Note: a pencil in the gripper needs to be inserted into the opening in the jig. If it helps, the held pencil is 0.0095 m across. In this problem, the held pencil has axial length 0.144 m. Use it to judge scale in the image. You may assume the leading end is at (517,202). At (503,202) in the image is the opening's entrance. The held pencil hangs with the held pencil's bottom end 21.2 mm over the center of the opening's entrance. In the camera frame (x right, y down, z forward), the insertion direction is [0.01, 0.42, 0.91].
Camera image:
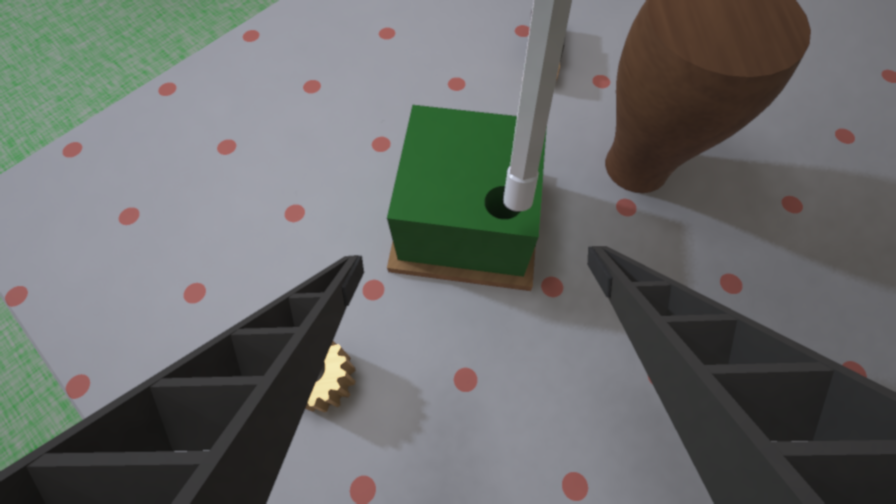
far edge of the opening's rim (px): (507,186)
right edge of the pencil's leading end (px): (529,204)
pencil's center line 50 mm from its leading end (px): (542,61)
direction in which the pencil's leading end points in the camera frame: [-0.01, 0.63, 0.78]
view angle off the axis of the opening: 31°
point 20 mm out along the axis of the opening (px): (509,172)
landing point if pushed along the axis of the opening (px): (510,231)
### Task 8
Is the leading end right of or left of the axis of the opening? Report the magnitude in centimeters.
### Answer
right, 0.49 cm
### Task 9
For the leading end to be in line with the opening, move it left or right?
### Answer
left
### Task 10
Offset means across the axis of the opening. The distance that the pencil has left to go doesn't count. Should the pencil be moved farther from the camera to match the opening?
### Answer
Yes
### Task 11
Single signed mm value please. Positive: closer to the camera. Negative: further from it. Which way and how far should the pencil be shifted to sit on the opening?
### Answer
-11.9
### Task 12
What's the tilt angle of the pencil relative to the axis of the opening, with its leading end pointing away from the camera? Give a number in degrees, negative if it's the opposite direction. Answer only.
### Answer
-14
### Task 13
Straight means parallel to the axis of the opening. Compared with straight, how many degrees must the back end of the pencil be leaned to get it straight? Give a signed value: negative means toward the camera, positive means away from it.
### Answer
-14°
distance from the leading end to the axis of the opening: 1.28 cm
